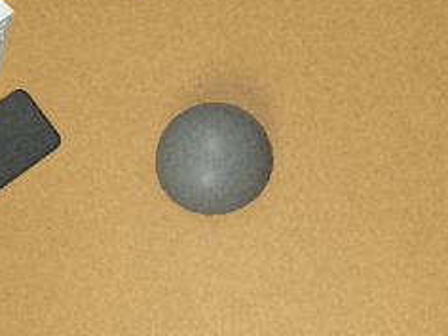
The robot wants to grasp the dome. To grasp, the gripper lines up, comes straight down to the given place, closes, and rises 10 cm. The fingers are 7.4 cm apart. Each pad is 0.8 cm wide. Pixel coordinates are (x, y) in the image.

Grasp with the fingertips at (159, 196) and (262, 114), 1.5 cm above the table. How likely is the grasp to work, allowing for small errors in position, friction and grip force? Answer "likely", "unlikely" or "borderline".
borderline
